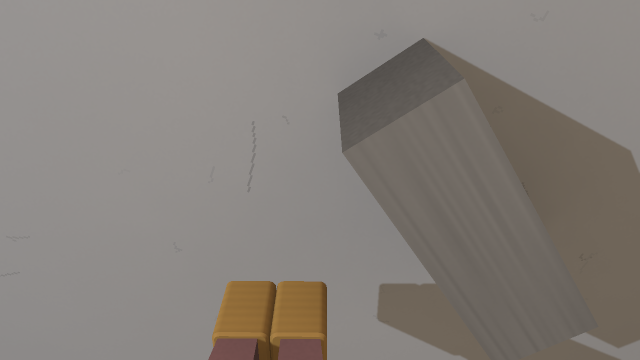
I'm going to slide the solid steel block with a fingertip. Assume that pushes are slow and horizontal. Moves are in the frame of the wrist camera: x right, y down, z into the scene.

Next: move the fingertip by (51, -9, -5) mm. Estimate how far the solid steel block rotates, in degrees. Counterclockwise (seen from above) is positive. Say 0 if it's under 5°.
41
